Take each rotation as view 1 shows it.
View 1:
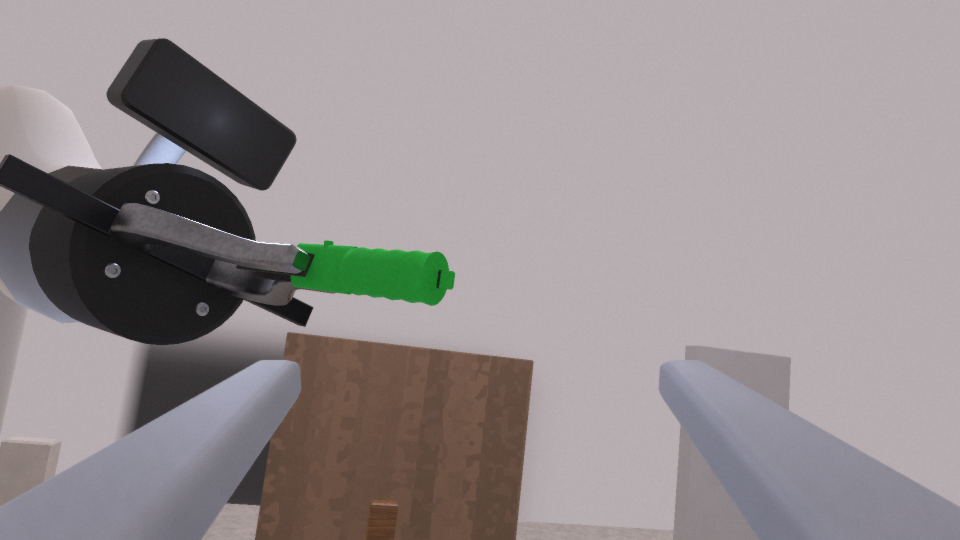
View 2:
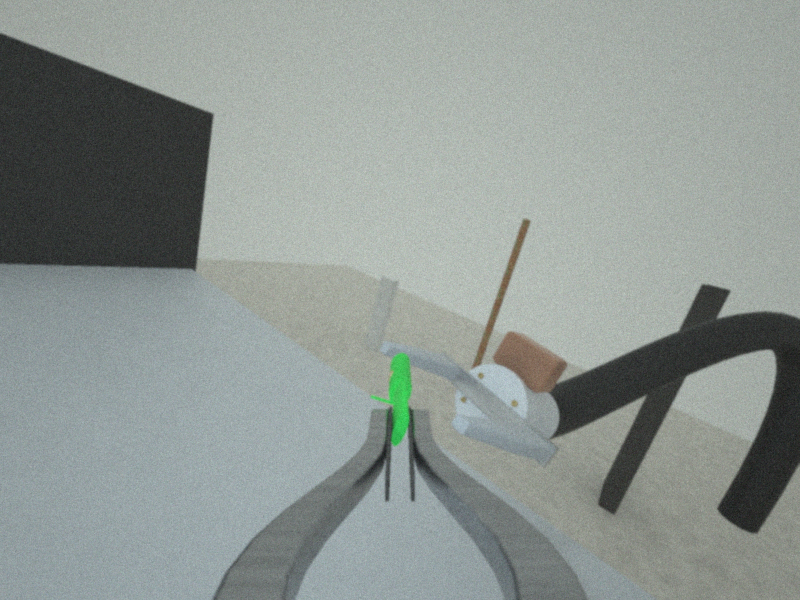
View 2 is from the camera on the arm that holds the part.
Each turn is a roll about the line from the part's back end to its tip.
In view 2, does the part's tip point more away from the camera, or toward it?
Away
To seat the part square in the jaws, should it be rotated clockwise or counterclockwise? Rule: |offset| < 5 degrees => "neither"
Clockwise
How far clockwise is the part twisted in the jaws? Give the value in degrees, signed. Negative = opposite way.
-18
